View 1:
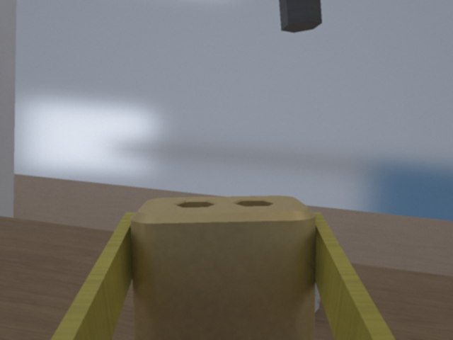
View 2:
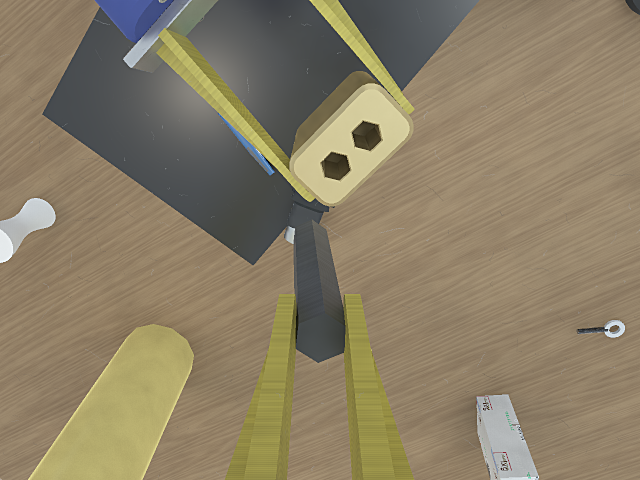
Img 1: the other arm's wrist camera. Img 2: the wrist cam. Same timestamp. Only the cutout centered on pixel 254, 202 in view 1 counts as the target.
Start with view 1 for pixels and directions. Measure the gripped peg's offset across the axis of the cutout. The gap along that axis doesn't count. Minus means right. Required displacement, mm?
14 mm
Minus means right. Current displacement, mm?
-14 mm
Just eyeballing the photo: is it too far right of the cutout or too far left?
It's too far right.
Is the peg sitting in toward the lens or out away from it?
out
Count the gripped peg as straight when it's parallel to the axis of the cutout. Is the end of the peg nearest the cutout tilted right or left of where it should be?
right
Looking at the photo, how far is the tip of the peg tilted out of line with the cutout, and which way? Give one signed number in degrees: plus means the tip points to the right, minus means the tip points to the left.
4.3°
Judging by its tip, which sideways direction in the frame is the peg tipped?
Right
